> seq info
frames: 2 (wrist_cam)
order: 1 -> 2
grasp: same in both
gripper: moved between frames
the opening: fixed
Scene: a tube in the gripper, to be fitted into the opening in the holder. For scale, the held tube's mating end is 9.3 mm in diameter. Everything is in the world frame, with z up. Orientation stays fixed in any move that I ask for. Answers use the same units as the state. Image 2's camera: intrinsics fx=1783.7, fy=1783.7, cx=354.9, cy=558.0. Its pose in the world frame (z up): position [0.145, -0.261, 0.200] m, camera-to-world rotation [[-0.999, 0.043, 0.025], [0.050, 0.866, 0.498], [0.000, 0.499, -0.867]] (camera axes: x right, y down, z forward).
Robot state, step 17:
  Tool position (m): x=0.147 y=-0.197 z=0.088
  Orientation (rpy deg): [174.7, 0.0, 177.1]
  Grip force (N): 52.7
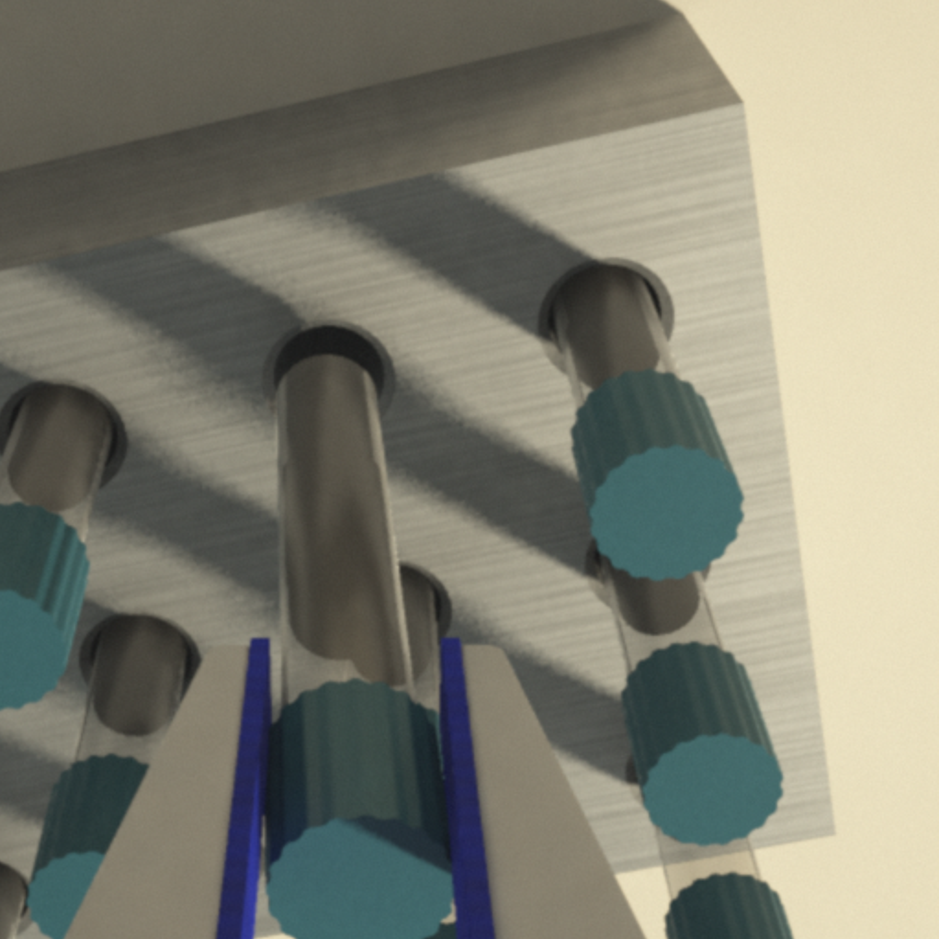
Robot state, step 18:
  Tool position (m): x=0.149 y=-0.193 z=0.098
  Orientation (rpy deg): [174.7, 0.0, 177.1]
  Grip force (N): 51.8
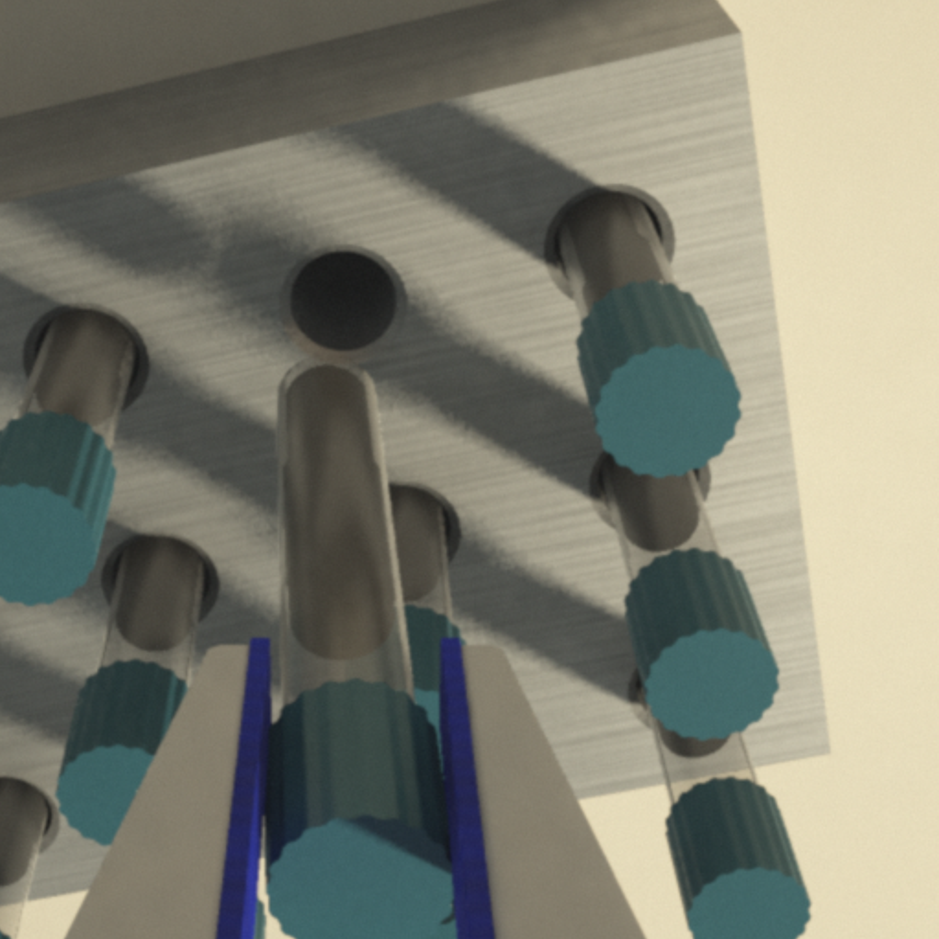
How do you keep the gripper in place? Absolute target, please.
x=0.149 y=-0.193 z=0.098

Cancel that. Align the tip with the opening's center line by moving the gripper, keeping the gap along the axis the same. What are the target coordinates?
x=0.147 y=-0.196 z=0.098
